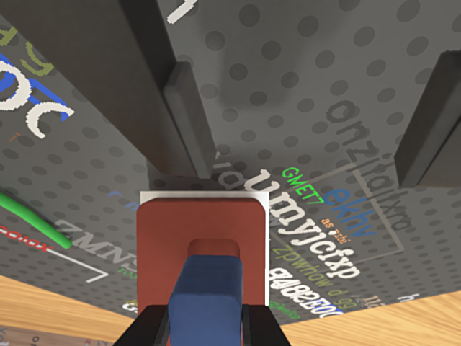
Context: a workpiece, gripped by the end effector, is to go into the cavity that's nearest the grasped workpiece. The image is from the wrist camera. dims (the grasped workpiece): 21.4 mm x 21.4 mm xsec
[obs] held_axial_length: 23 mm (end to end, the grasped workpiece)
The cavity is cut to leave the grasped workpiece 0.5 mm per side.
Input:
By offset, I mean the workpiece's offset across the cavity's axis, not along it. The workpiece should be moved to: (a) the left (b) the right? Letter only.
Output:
a

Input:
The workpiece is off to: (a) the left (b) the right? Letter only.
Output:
b

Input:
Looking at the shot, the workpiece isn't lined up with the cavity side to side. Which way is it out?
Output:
Right

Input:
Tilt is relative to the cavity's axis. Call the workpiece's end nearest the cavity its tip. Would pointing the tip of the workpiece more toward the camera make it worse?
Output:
Yes

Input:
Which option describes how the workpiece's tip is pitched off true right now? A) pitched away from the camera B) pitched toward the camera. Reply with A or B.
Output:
B

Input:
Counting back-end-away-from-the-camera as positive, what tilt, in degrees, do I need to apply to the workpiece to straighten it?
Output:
-11 degrees
